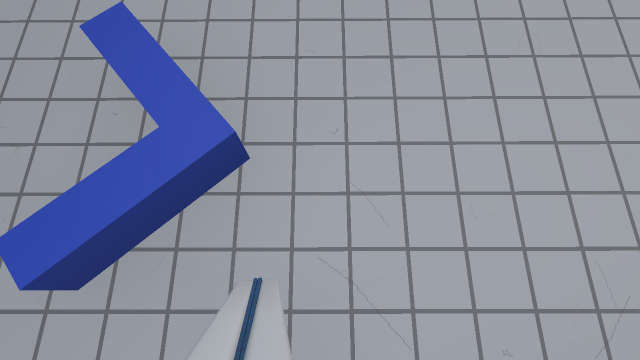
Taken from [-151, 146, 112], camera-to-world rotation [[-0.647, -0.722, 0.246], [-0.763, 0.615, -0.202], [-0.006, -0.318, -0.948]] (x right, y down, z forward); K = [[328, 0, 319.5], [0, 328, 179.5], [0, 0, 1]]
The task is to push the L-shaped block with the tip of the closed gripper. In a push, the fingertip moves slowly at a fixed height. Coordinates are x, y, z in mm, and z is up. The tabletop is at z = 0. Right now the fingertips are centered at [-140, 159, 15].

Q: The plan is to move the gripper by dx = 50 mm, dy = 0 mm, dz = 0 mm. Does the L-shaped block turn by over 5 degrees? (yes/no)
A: no
